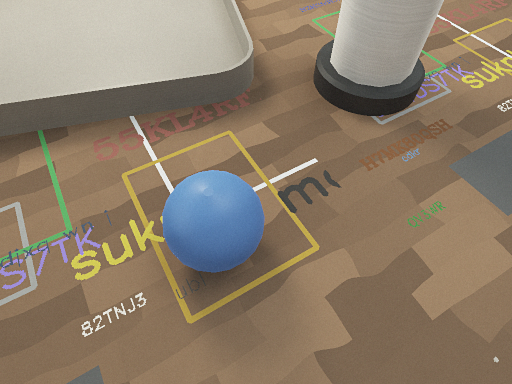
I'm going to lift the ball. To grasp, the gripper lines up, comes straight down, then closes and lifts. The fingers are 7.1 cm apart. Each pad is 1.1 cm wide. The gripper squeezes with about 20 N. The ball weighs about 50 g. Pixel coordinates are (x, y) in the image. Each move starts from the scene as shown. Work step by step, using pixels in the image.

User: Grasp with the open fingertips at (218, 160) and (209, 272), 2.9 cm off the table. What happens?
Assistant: Way in: clear.
The fingers overlap it by 2.5 cm from their tips.
Width at the pads: 5.4 cm
Once gripped, the pads press on it about 10° from head-on.
Weight: about 50 g
Center of mass: (214, 220), 0.1 cm horizontally from the middle of where it's gripped
The pads can hold that.
Answer: It's held firmly, and lifts cleanly.

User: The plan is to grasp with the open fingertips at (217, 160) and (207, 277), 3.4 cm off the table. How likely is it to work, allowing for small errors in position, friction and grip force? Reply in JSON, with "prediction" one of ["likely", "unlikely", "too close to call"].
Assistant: Way in: clear.
The fingers overlap it by 2.1 cm from their tips.
Width at the pads: 5.1 cm
Once gripped, the pads press on it about 10° from head-on.
Weight: about 50 g
Center of mass: (214, 220), 0.0 cm horizontally from the middle of where it's gripped
The pads can hold that.
Answer: {"prediction": "likely"}

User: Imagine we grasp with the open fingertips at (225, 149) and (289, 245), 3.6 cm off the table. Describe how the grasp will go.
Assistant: Way in: clear.
The fingers overlap it by 1.0 cm from their tips.
They meet a corner or a slope.
That's too steep for friction to hold.
Answer: It slips out as the fingers close.

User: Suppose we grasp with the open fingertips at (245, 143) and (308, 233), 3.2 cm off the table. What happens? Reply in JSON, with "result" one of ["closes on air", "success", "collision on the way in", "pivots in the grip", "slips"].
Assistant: Way in: clear.
Between the pads: nothing. They close 0.7 cm to the side of it.
Answer: {"result": "closes on air"}

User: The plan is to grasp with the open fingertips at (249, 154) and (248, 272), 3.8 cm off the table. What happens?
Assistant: Way in: clear.
The fingers overlap it by 1.2 cm from their tips.
They meet a corner or a slope.
That's too steep for friction to hold.
Answer: It slips out of the fingers as they lift.

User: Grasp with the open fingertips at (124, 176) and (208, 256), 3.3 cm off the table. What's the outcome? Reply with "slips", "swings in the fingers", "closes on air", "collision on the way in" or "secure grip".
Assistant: Way in: a finger hits the ball at (214, 237).
Answer: collision on the way in

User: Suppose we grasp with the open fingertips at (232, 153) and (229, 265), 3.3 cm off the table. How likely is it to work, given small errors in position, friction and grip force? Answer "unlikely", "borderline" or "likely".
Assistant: Way in: clear.
The fingers overlap it by 2.1 cm from their tips.
Width at the pads: 5.1 cm
Once gripped, the pads press on it about 15° from head-on.
Weight: about 50 g
Center of mass: (214, 220), 0.9 cm horizontally from the middle of where it's gripped
The pads can hold that.
Answer: likely

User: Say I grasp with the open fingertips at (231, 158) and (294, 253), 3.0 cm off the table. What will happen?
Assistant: Way in: clear.
The fingers overlap it by 1.4 cm from their tips.
They meet a corner or a slope.
That's too steep for friction to hold.
Answer: It slips out as the fingers close.
